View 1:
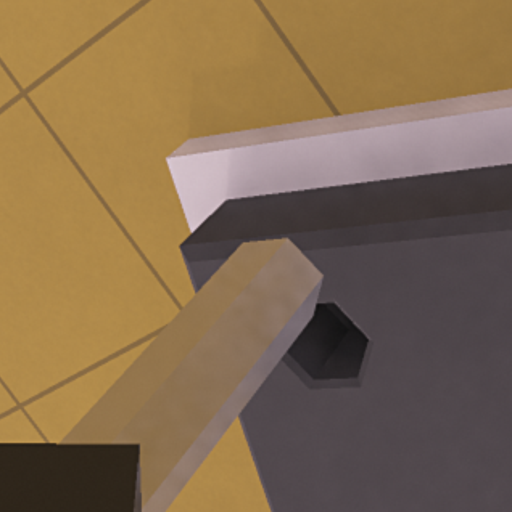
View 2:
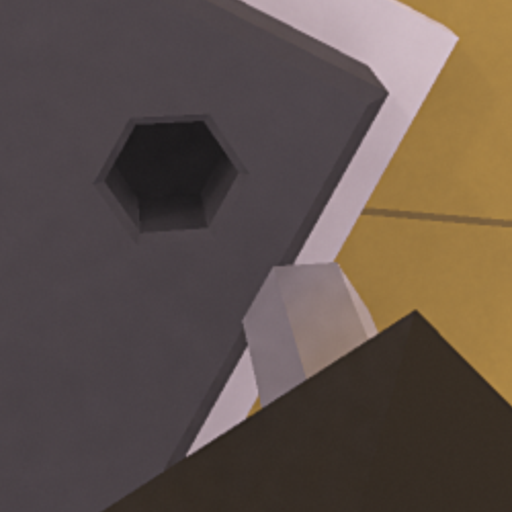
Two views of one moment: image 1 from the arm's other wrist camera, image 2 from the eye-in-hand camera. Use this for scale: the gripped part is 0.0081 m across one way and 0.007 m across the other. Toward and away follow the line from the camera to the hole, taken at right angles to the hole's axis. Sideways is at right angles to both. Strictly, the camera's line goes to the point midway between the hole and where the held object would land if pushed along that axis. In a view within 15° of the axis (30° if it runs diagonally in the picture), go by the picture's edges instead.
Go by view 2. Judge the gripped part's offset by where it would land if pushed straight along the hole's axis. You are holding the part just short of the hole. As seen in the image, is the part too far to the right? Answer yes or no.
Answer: Yes
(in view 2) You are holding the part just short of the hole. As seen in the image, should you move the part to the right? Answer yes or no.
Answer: No
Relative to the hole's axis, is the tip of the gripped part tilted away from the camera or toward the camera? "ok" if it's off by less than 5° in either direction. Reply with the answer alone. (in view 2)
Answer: ok
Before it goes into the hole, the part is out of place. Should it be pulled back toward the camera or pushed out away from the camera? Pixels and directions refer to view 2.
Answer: Pulled back
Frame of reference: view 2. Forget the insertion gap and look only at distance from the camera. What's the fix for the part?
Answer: Move it toward the camera.
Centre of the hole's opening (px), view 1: x=321, y=345
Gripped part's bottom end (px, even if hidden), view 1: x=280, y=276
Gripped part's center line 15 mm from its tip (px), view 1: x=198, y=374
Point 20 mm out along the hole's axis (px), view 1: x=224, y=476
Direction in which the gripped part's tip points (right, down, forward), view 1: [0.43, -0.43, 0.79]
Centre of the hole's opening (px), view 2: x=172, y=179
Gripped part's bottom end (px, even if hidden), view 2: x=305, y=313
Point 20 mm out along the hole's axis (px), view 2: x=187, y=267
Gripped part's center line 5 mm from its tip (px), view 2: x=313, y=338
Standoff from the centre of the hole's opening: 7.7 mm
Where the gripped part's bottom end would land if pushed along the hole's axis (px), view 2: x=293, y=277
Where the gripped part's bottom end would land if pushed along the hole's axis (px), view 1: x=315, y=235
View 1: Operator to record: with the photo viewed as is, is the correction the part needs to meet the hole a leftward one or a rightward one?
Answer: Rightward
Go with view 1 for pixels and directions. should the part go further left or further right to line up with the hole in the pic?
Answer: further right
